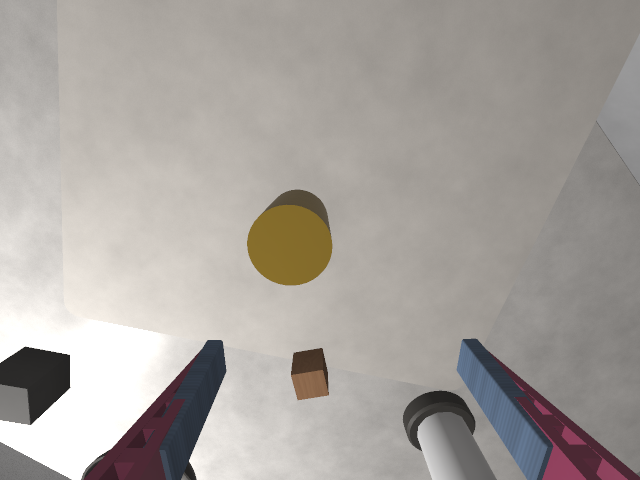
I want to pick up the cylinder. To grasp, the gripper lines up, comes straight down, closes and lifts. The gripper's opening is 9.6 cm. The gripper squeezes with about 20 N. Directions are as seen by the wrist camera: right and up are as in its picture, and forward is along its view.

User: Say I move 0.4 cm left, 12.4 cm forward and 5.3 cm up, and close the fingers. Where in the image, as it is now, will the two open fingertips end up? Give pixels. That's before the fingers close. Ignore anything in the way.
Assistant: [269, 234] and [381, 234]

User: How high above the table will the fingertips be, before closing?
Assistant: 6.0 cm

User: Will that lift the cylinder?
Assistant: No

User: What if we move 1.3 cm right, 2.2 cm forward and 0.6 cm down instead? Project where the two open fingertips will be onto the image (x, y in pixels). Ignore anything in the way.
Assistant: [266, 348] and [461, 347]

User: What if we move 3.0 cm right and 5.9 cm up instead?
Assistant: [298, 212] and [530, 212]
